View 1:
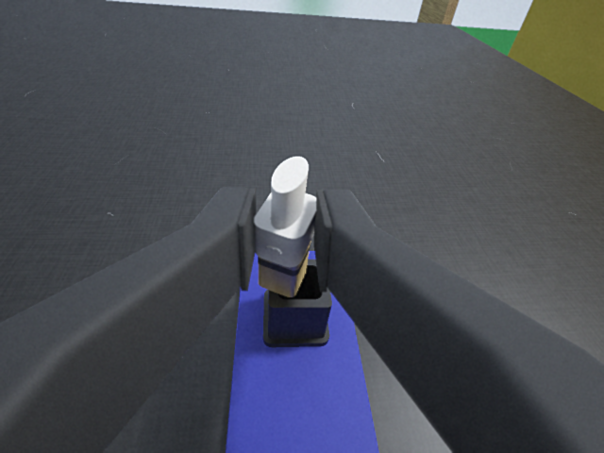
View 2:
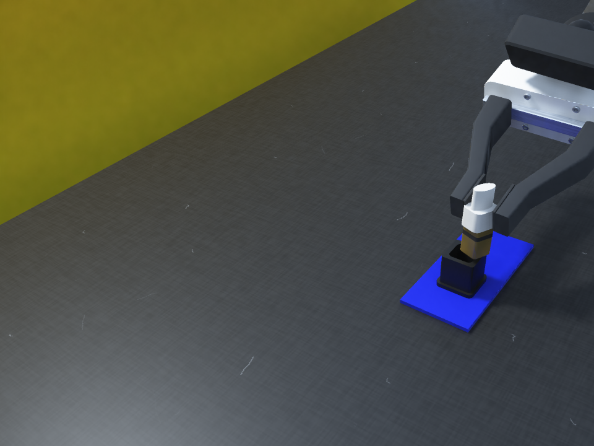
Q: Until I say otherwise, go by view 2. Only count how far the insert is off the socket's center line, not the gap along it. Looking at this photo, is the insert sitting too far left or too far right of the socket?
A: It's sitting too far right.
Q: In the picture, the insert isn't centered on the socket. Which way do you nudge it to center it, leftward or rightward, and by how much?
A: Leftward, 6 mm
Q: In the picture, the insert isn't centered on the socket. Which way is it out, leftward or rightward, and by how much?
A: Rightward, 6 mm
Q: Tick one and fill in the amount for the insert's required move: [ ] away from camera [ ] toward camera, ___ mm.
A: Away from camera, 2 mm
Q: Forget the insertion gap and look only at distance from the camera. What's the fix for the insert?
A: Move it away from the camera.
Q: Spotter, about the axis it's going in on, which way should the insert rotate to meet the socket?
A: Counterclockwise
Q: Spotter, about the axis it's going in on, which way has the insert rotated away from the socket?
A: Clockwise
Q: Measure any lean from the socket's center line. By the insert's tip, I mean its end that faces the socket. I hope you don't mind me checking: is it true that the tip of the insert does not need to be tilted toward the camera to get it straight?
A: Yes
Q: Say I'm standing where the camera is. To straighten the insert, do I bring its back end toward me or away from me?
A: Toward
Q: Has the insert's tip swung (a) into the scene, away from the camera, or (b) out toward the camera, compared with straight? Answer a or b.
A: b
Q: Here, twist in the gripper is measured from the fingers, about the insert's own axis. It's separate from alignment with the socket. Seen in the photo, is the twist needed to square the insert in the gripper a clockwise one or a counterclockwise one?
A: It's a counterclockwise twist.
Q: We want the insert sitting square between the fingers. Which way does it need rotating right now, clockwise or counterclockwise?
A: It needs rotating counterclockwise, by 21°.
